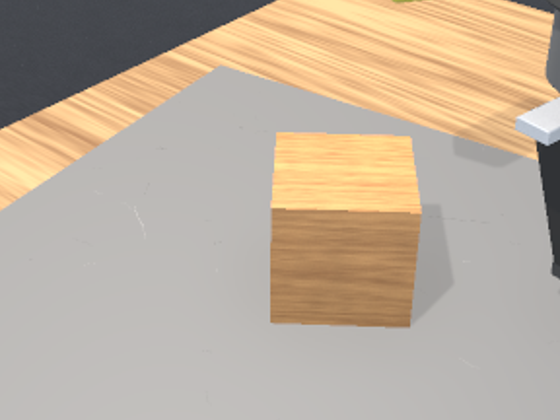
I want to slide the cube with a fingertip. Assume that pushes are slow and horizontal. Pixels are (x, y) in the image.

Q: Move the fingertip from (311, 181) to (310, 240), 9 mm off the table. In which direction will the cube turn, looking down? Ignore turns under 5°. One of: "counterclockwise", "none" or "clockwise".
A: counterclockwise
